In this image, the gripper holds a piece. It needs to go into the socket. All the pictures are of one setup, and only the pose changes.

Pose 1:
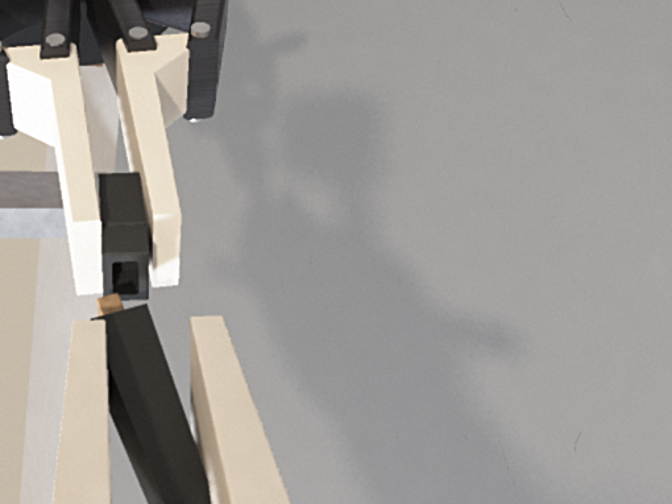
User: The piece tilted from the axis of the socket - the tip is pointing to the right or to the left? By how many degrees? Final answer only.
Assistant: Left, 16 degrees
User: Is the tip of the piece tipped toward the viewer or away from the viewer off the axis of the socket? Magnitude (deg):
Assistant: Toward, 5 degrees
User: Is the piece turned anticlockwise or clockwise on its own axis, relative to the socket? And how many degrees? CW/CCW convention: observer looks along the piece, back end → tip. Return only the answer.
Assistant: 0 degrees
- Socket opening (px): [125, 278]

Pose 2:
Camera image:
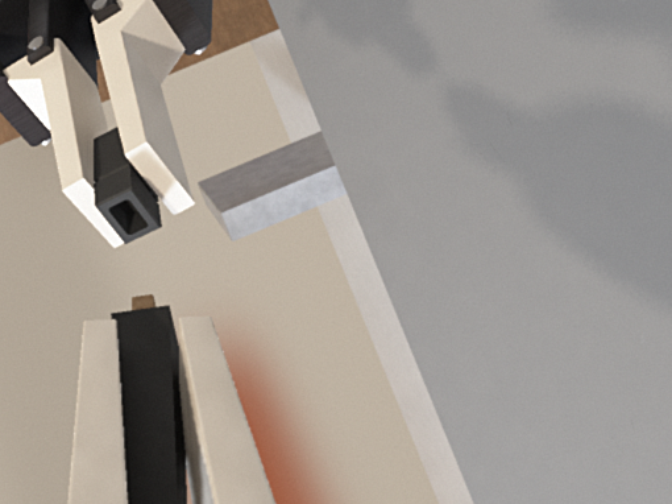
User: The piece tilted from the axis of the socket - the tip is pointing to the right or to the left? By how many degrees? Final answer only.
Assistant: Right, 1 degree
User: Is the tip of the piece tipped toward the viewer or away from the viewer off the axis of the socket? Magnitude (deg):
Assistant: Toward, 1 degree
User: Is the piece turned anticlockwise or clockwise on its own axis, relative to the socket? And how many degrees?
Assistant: Clockwise, 20 degrees
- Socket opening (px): [128, 217]

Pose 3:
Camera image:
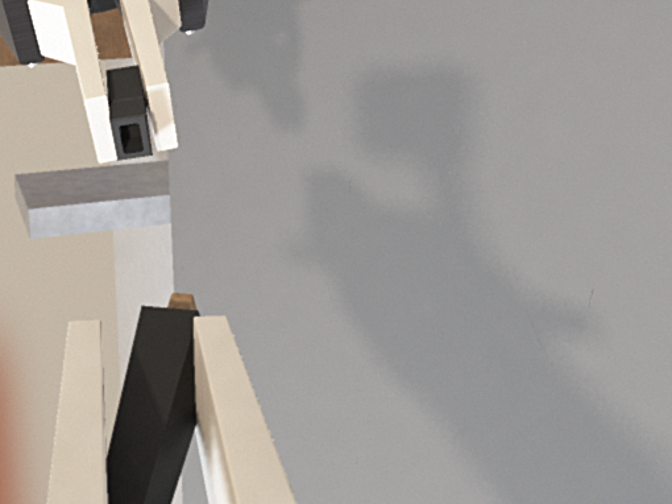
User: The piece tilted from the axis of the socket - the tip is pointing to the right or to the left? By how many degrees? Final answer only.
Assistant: Right, 20 degrees
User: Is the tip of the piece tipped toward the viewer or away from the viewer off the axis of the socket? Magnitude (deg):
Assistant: Toward, 2 degrees
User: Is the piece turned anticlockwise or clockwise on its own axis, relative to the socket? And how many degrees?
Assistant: Anticlockwise, 5 degrees
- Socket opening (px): [131, 138]

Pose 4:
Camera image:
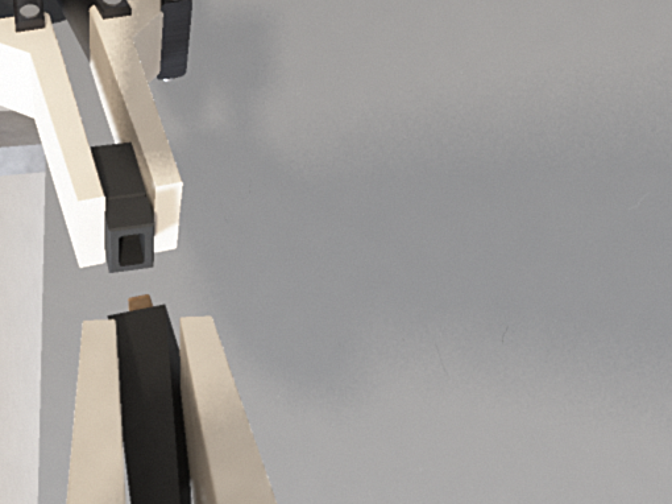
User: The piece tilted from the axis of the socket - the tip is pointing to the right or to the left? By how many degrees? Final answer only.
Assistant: Right, 6 degrees
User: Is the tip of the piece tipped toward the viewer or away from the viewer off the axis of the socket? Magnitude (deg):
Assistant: Away, 6 degrees
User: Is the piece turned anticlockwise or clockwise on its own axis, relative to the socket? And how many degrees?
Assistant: Anticlockwise, 13 degrees
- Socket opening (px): [131, 250]

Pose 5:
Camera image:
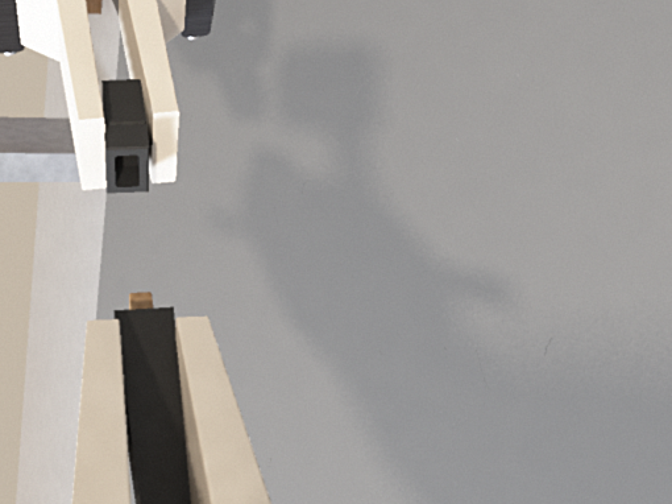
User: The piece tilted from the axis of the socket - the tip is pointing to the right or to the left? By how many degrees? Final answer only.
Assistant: Left, 1 degree
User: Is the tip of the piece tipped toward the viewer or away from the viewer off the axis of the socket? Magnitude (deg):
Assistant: 0 degrees
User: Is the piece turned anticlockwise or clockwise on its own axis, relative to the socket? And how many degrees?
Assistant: 0 degrees
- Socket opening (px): [127, 171]

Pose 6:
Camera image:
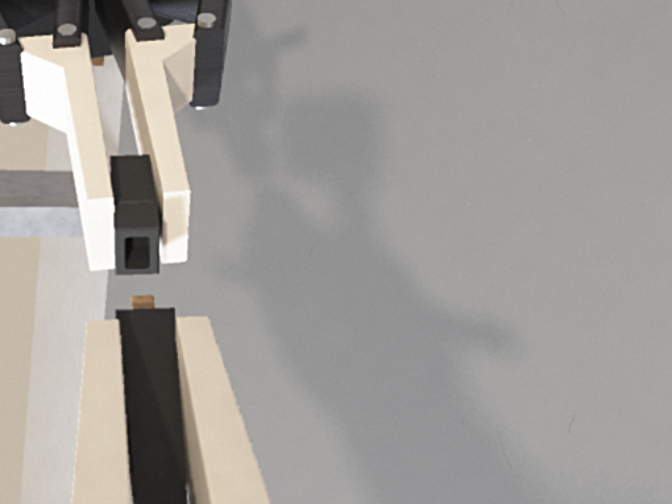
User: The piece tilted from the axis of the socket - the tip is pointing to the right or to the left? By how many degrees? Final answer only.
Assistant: 0 degrees
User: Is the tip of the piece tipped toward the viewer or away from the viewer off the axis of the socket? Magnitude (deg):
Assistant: 0 degrees
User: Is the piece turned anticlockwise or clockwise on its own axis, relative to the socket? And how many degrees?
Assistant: 0 degrees
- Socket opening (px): [137, 253]

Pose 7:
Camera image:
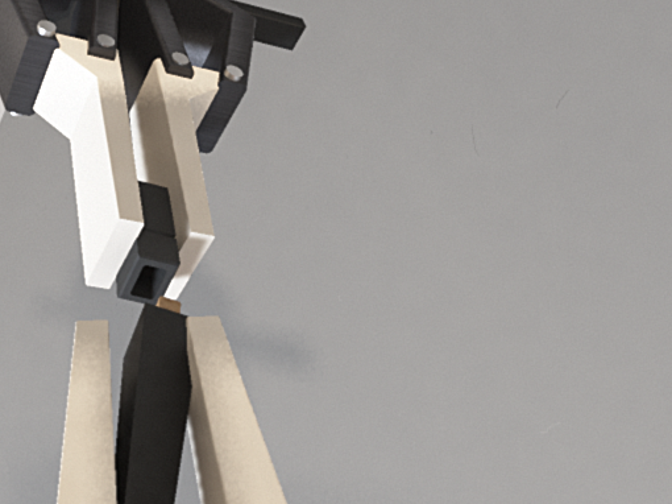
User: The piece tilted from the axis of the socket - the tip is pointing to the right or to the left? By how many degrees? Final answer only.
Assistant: Right, 11 degrees
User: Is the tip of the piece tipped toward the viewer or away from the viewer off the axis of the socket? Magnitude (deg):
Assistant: Away, 3 degrees
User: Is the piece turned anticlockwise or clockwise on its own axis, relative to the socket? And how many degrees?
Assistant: Anticlockwise, 5 degrees
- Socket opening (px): [148, 282]

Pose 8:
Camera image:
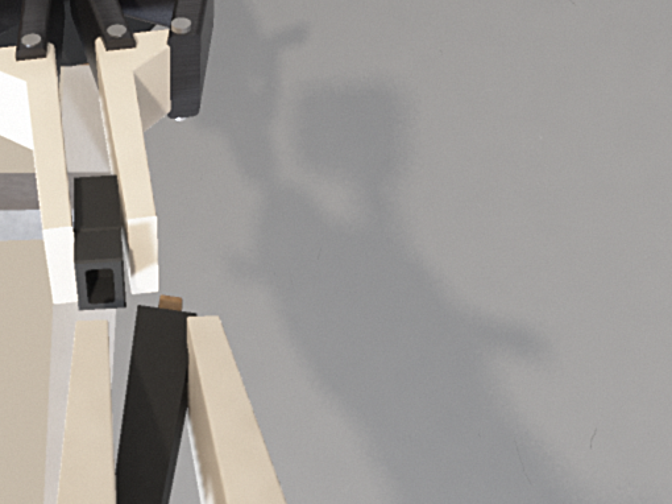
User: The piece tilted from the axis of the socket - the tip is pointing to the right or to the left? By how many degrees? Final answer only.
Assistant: Right, 13 degrees
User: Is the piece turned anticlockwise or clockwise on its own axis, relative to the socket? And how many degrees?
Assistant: Clockwise, 2 degrees
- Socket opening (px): [100, 286]
